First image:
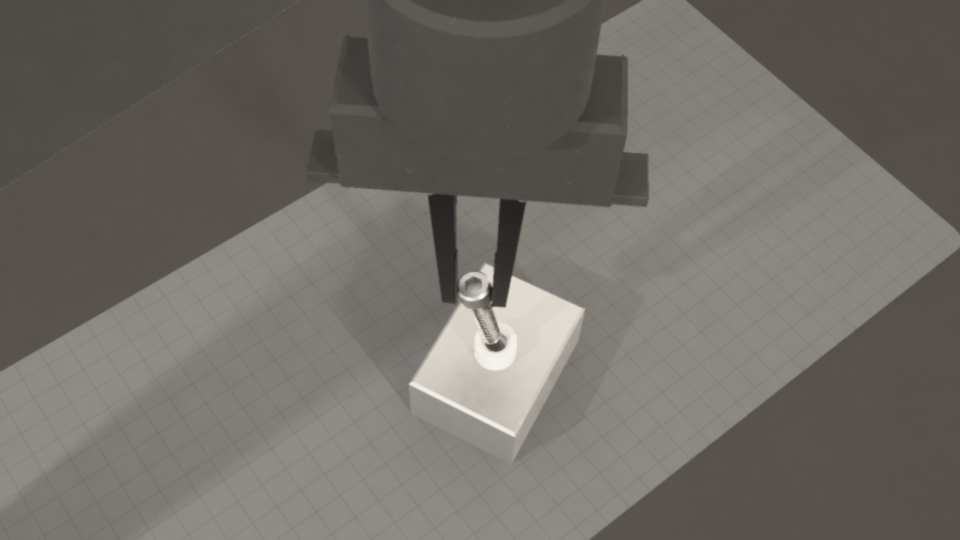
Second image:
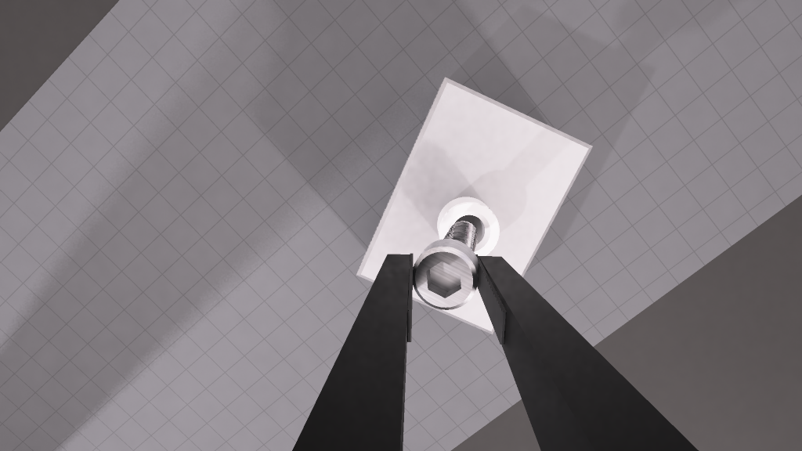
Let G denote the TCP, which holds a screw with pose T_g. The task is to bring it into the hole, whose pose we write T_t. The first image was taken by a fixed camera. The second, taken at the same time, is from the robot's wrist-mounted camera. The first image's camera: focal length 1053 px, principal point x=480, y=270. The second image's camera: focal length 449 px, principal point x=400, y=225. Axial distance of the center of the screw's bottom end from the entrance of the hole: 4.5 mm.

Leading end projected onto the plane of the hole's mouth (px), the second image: x=461, y=232
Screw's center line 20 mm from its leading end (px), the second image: x=456, y=249
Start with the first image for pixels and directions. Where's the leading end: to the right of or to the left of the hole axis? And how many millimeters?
2.5 mm left
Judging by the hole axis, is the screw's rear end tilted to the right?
No
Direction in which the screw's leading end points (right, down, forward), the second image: [0.23, -0.20, 0.95]
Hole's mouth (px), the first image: x=496, y=340
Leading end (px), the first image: x=491, y=335
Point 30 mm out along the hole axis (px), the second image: x=481, y=255
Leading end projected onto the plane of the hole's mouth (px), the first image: x=490, y=339
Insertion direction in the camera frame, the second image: [0.03, -0.20, 0.98]
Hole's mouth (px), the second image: x=469, y=231
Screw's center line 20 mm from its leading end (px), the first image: x=484, y=315
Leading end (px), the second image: x=463, y=234
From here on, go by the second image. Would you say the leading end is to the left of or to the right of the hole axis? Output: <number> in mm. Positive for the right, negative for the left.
-2.5
